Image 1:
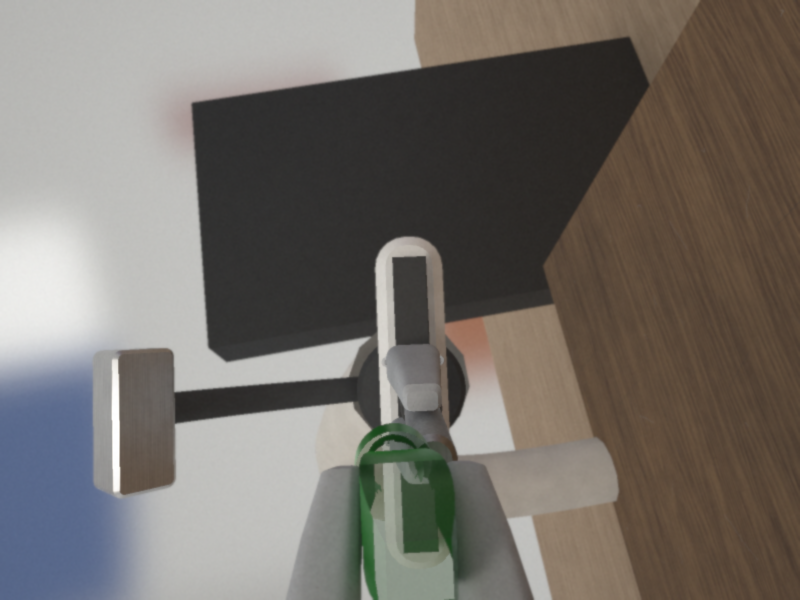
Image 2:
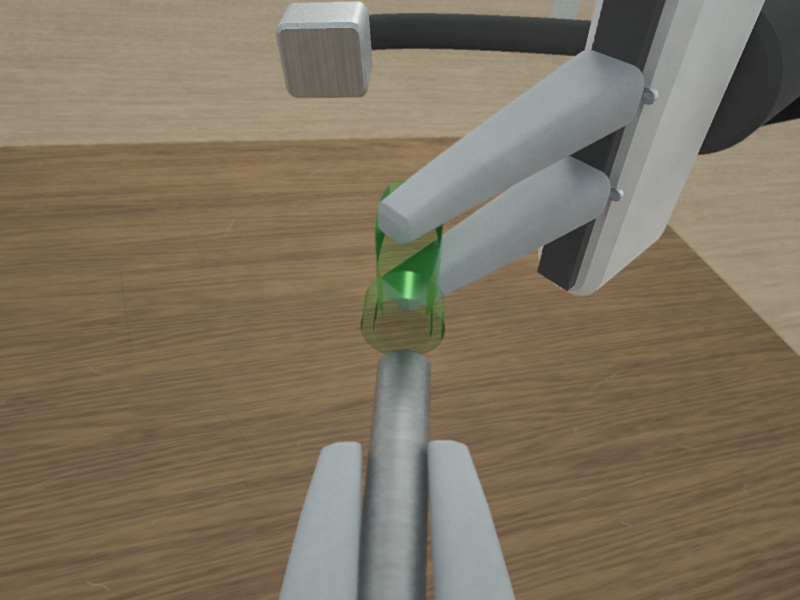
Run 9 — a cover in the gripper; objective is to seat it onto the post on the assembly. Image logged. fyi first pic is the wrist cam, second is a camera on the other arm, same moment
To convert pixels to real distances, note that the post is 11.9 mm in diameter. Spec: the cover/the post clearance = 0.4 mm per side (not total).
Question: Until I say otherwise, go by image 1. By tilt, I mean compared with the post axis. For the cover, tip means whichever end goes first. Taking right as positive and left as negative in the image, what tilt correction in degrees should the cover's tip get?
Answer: 4°

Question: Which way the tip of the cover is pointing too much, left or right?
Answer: It points too much to the left.

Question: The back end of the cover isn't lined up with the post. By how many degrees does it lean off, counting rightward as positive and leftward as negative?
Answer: +4°

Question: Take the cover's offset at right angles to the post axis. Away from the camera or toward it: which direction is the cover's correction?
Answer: Away from the camera.

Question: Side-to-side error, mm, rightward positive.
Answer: -9.3 mm

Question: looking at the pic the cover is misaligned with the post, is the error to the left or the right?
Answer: to the left
